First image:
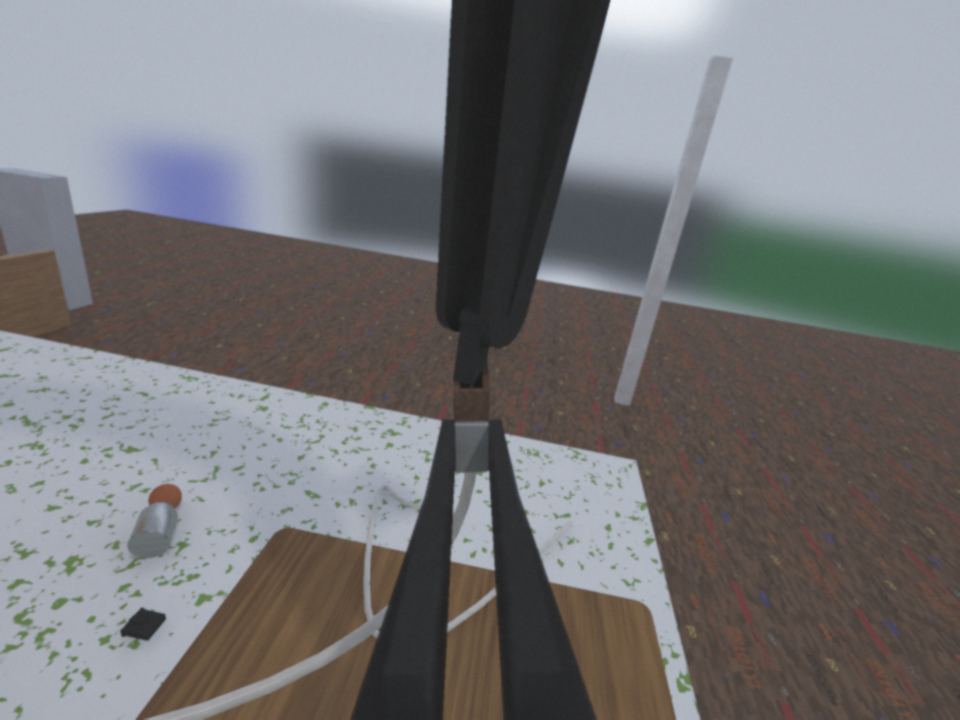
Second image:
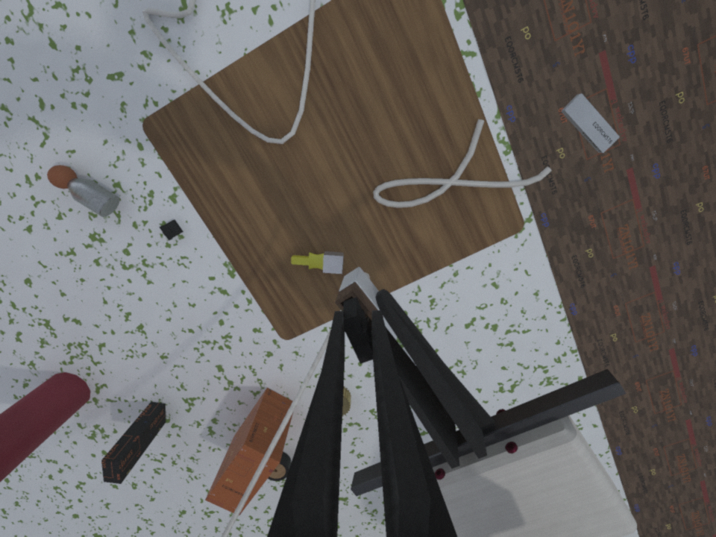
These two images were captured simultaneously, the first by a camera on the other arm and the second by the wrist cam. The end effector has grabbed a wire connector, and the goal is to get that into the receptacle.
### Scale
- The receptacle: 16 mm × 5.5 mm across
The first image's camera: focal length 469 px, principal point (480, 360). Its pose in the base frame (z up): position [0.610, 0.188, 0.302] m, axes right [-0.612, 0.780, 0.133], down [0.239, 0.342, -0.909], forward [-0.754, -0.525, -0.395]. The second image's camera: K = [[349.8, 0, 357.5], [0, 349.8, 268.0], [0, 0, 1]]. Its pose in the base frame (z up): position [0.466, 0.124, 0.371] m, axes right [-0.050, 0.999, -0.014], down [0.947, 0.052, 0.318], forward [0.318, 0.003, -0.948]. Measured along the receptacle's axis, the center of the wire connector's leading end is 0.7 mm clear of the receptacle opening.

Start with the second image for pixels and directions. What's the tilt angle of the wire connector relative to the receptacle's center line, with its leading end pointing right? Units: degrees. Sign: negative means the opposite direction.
-5

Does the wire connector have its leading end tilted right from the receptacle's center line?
No

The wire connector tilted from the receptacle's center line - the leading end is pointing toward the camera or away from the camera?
Away

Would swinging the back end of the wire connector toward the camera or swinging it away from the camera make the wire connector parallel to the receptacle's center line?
Away

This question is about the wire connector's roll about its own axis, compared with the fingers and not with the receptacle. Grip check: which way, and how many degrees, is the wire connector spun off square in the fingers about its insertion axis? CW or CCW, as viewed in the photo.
CCW 21°

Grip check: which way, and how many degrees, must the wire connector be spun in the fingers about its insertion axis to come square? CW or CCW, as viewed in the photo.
CW 21°

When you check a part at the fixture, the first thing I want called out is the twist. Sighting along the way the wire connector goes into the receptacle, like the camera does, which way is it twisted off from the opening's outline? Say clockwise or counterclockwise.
clockwise

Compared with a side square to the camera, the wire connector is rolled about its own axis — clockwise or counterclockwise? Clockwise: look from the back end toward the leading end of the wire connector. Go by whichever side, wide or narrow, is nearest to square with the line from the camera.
Counterclockwise

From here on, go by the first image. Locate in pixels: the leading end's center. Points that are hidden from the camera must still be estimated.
(470, 371)

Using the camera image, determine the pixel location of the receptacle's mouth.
(471, 373)

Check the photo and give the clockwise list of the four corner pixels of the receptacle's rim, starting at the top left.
(460, 360), (481, 360), (483, 388), (459, 388)

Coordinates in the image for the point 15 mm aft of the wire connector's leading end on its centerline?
(479, 314)

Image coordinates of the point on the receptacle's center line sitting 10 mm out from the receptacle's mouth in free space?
(471, 336)

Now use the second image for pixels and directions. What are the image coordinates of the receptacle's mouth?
(358, 315)

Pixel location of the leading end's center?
(358, 316)

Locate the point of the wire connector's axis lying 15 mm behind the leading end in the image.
(358, 336)

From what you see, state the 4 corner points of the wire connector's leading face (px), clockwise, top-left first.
(343, 301), (356, 296), (372, 331), (359, 335)

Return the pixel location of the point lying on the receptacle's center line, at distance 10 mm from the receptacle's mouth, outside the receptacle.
(355, 330)

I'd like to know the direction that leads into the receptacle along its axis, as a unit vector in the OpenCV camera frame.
[0.11, -0.39, 0.91]

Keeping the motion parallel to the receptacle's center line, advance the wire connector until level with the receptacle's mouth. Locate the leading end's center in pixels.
(358, 315)

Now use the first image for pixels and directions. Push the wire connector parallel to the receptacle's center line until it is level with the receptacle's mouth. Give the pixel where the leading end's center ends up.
(470, 373)

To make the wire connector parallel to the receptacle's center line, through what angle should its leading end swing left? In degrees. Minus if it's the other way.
-8
